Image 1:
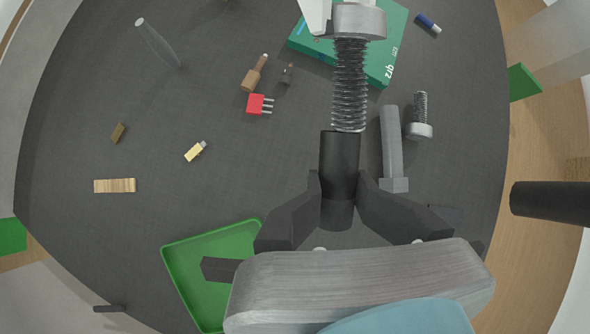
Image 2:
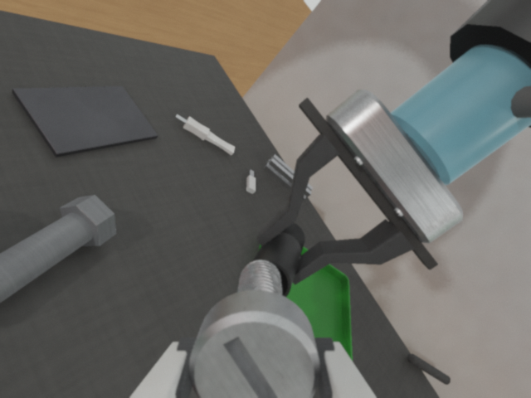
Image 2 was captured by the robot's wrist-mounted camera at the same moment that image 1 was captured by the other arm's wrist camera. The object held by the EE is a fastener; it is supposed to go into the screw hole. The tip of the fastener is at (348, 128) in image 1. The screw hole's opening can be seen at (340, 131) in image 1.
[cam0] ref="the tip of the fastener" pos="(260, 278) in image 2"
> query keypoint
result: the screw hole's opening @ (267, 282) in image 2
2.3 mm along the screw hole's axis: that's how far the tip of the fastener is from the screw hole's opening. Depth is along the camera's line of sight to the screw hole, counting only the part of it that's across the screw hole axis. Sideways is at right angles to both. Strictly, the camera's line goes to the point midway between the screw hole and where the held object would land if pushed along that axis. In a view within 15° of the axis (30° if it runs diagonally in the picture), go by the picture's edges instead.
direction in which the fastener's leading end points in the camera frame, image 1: [0.03, 0.90, 0.44]

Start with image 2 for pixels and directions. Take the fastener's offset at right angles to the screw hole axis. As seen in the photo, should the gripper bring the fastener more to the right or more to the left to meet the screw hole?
It should bring it more to the right.

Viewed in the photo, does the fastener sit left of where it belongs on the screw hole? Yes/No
Yes

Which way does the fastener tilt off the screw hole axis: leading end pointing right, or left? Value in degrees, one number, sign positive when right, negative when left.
-9

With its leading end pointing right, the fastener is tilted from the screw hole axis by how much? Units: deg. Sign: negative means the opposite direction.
-9
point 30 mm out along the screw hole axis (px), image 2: (250, 320)
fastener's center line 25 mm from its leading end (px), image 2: (258, 304)
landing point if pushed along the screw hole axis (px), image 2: (261, 276)
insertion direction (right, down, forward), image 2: [0.23, -0.28, 0.93]

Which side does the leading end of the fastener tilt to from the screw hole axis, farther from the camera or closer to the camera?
farther
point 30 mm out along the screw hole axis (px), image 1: (343, 78)

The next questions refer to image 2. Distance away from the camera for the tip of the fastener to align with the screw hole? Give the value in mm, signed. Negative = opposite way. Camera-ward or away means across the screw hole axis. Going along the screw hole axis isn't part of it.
1.7

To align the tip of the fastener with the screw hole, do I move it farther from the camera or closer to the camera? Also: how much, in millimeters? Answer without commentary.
1.7 mm farther
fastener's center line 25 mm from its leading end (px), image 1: (349, 83)
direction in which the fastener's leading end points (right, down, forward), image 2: [0.01, -0.18, 0.98]
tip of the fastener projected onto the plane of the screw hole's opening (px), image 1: (348, 132)
